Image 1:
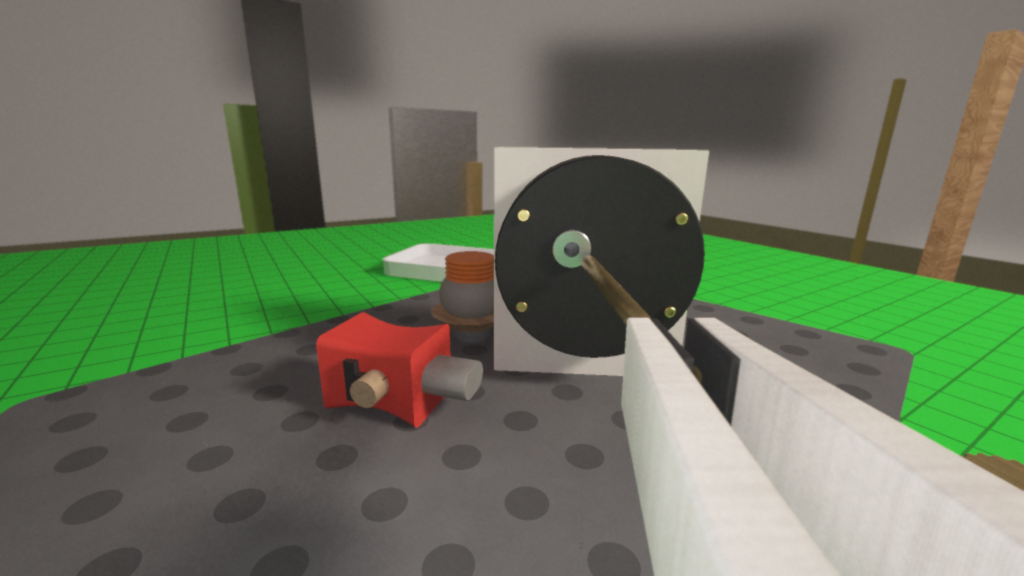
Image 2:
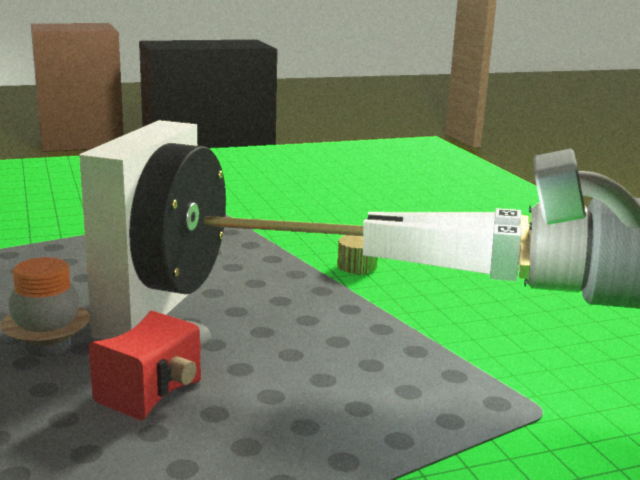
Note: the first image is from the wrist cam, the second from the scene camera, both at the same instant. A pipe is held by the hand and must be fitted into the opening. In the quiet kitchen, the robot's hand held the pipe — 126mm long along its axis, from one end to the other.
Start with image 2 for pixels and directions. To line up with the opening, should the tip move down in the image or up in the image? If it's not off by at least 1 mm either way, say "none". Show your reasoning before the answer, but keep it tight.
Tip at (205, 221), opening at (193, 216)
Gap along the axis ≈ 5.5 mm
Pushed straight in, it lands at (198, 220)
Its miss has a component of 2.5 px down in the image
Scale that way ≈ 1.43 px/mm
Offset = 2.5 / 1.43 = 1.7 mm
Answer: Up
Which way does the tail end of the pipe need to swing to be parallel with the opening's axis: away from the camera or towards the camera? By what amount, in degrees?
Towards, 3 deg
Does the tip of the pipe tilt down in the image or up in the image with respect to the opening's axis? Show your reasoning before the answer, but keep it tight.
Tip at (205, 221)
50 mm back along its center line: (274, 225)
If it were straight, that would be at (272, 230)
The difference has a component of 5.2 px up in the image
At about 1.46 px/mm, that's 5.2 / 1.46 = 3.6 mm
Its tail end leans asin(3.6 / 50) = 4° that way, so its tip points down in the image
Answer: Down
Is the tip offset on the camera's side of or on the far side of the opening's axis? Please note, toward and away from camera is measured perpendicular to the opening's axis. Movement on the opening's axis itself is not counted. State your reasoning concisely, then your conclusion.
Image 2: tip at (205, 221), opening at (193, 216)
Image 1: tip at (588, 262), opening at (571, 249)
Let g be the gap along the axis, d the offset away from image 2's camera, and s the offset downward in image 2
s ≈ 1.7 mm
In image 2 it looks 8.8 mm out along the axis: 0.92 g + 0.4 d = 8.8
In image 1 it looks 6.4 mm across the axis (right is positive): 0.79 d - 0.61 s = 6.4
Solving: g = 5.5 mm, d = 9.4 mm
Answer: Far side
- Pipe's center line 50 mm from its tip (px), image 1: (611, 289)
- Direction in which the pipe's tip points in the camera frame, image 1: [-0.01, -0.26, 0.97]
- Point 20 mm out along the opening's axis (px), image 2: (220, 220)
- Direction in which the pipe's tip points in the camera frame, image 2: [-0.98, -0.06, 0.21]
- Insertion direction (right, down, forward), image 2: [-0.96, -0.13, 0.26]
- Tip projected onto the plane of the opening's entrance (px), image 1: (587, 259)
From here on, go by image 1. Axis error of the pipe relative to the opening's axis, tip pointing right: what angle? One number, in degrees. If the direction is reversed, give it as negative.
-5
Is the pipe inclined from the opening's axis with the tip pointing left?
Yes
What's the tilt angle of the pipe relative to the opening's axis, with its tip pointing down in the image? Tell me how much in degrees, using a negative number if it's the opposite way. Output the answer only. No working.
3
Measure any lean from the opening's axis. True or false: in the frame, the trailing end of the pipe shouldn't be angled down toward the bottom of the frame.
False
